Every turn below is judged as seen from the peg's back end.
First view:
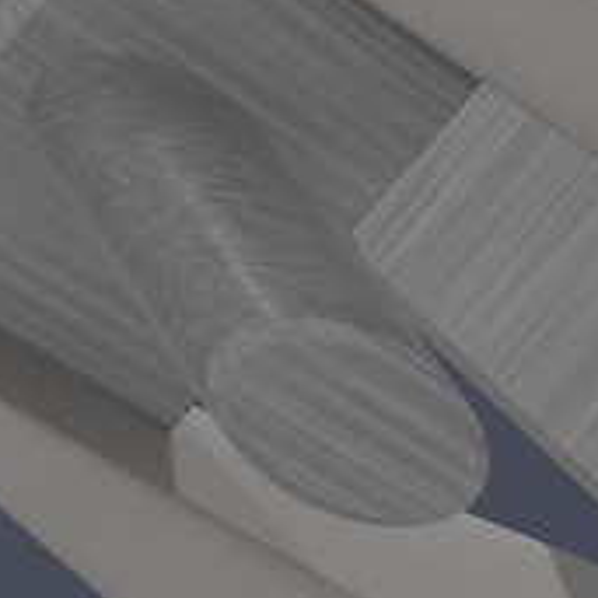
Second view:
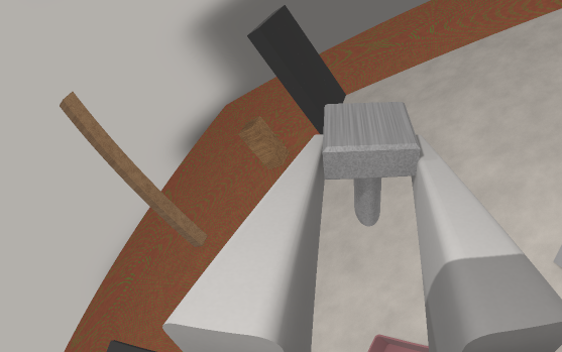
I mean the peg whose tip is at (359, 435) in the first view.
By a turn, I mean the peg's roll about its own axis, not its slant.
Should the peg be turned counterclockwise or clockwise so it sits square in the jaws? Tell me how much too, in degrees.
Clockwise, 4°

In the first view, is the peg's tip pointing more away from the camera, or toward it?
Toward
